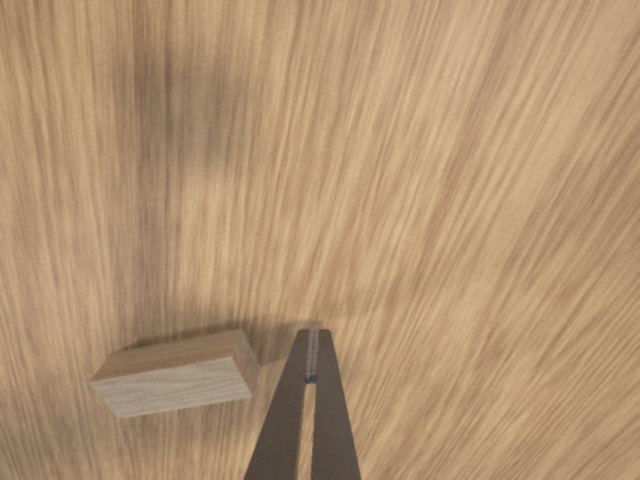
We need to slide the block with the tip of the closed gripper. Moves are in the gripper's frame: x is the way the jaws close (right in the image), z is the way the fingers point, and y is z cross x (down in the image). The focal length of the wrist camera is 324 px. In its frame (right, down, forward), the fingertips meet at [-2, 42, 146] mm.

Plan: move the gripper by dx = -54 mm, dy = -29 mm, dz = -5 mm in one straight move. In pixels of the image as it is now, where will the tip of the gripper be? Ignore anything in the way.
[177, 286]

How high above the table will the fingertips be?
13 mm

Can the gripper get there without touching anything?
Yes.
